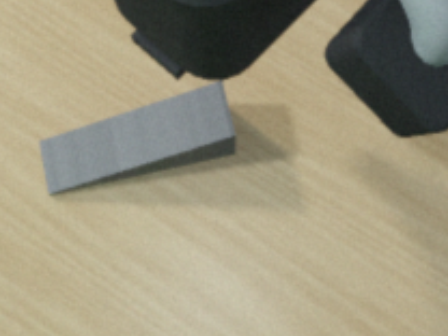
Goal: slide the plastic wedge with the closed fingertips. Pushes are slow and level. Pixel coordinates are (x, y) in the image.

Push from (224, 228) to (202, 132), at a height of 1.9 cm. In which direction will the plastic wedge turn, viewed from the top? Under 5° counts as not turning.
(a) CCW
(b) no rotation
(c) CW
a
